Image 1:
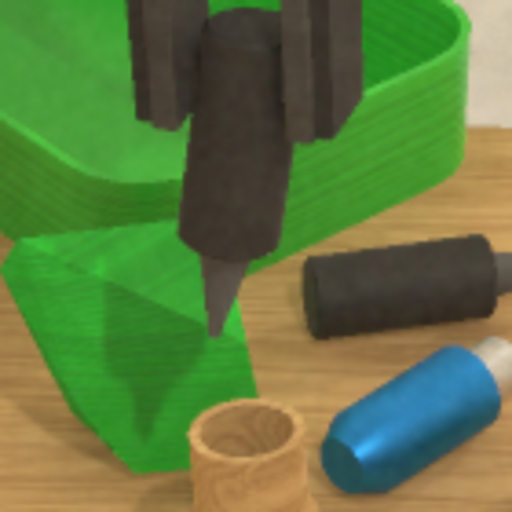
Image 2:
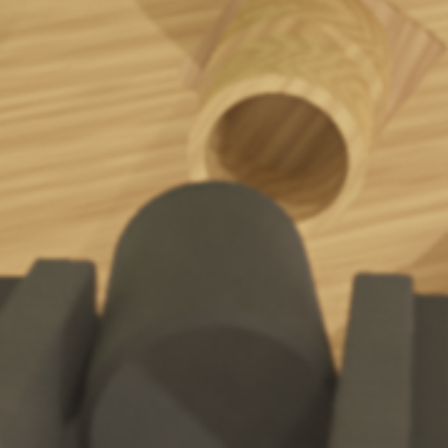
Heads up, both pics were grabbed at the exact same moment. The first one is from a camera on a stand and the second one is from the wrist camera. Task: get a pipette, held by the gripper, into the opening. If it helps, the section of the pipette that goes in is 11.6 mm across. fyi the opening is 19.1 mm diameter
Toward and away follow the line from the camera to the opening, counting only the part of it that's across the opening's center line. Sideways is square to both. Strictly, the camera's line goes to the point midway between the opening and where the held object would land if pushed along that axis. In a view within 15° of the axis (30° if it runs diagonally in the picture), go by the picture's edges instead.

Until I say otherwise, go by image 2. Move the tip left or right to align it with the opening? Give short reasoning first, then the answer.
Tip at (210, 219), opening at (277, 160)
Gap along the axis ≈ 21.5 mm
Pushed straight in, it lands at (234, 157)
Its miss has a component of 41.3 px left
Scale that way ≈ 7.71 px/mm
Offset = 41.3 / 7.71 = 5.4 mm
Final answer: right

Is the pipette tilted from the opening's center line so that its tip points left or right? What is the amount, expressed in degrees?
6° left

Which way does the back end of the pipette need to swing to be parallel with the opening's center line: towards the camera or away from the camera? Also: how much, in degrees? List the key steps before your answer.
If it were straight, the pipette would be seen about 24° from end-on
It's seen about 15° from end-on
Its back end leans 24 - 15 = 9° towards the camera, so its tip points away from the camera
Final answer: 9° away
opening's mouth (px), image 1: (246, 430)
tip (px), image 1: (214, 335)
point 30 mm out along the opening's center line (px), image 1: (237, 302)
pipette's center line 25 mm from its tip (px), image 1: (230, 220)
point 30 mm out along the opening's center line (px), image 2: (248, 251)
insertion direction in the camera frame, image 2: [-0.07, -0.35, 0.93]
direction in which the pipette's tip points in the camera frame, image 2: [-0.23, -0.23, 0.95]
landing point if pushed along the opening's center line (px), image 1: (221, 426)
